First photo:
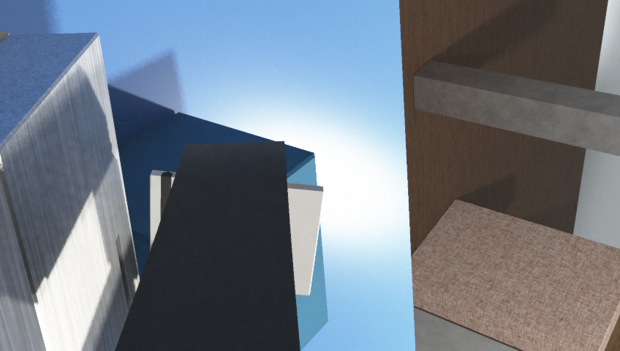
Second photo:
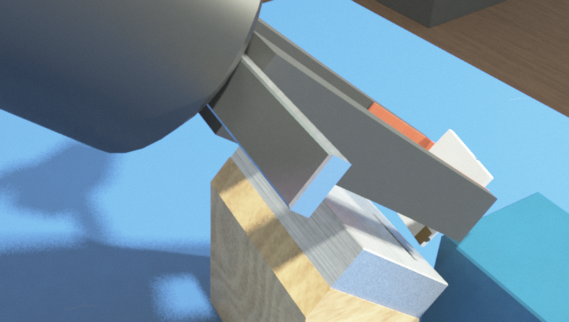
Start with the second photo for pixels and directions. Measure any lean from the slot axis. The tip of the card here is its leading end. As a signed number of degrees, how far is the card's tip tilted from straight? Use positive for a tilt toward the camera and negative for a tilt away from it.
-6.5°
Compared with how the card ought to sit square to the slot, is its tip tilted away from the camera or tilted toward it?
Away from the camera
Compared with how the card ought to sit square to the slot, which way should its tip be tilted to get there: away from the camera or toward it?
Toward it
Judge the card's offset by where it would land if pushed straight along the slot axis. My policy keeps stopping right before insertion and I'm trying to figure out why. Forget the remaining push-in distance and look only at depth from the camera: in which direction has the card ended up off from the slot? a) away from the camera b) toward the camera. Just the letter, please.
a
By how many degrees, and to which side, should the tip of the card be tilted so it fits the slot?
4.4° to the right
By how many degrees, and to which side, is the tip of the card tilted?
4.4° to the left
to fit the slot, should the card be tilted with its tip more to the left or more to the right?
right
